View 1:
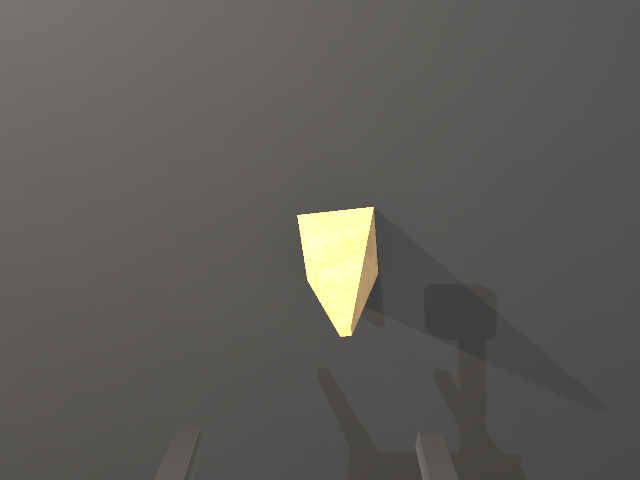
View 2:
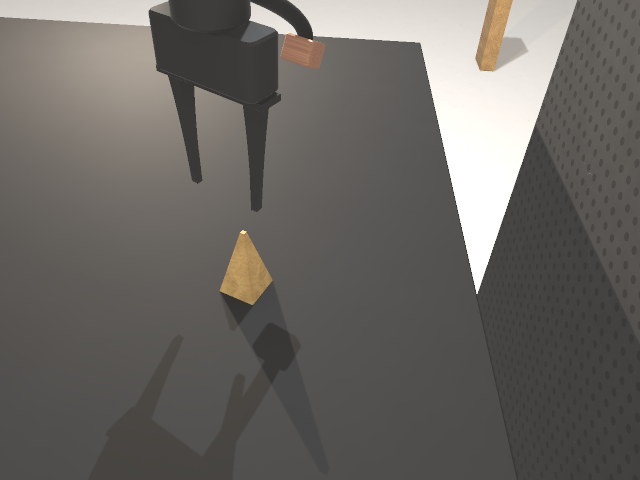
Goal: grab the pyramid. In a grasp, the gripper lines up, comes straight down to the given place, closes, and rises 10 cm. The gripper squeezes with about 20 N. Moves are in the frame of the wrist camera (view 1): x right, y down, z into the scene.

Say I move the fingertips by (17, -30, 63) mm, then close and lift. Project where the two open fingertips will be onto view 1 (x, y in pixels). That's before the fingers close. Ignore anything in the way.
(279, 301) and (421, 303)

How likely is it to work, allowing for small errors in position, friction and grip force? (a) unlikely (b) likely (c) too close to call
b

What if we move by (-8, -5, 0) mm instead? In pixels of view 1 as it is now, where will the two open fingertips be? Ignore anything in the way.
(173, 419) and (388, 422)

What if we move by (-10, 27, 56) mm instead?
(215, 436) and (362, 438)
